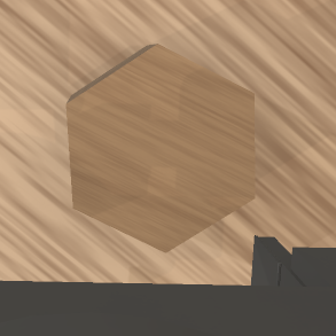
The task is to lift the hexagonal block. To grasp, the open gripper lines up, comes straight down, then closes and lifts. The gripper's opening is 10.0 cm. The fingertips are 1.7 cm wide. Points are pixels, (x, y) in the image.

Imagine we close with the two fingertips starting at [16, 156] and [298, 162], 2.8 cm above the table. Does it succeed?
Yes.
